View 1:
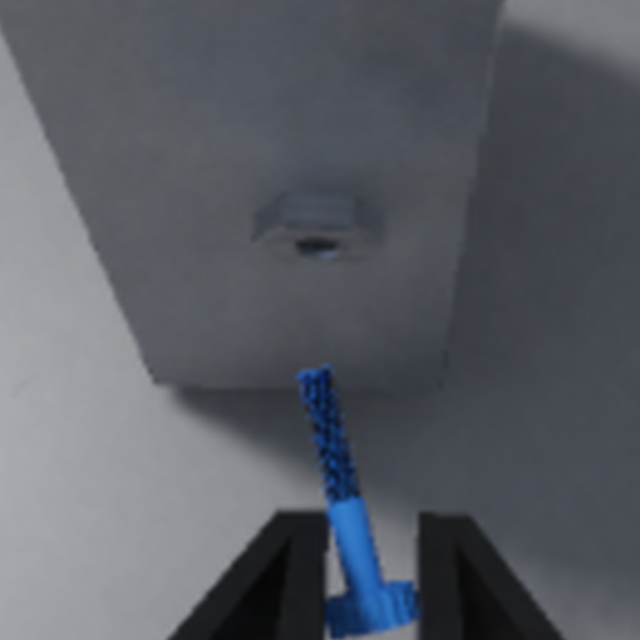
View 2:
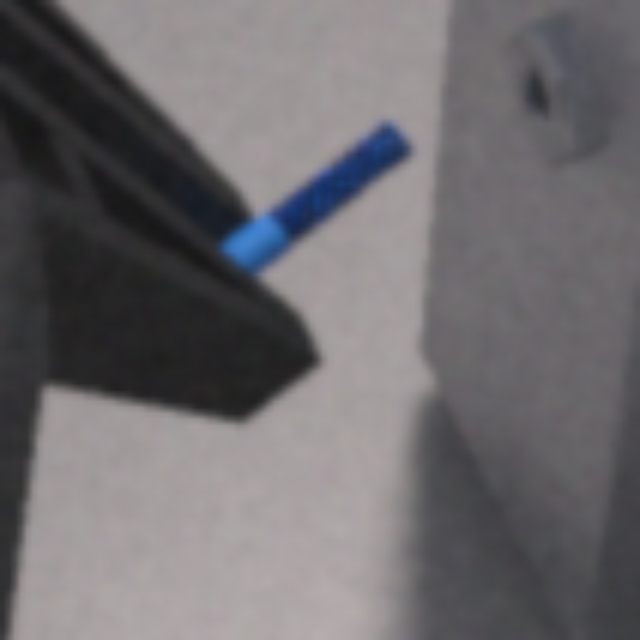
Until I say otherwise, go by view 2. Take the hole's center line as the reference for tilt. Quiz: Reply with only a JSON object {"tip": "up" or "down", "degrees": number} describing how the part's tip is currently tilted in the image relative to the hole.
{"tip": "up", "degrees": 21}
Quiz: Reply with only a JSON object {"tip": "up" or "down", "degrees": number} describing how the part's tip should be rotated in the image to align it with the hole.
{"tip": "down", "degrees": 21}
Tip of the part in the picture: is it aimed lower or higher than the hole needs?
higher
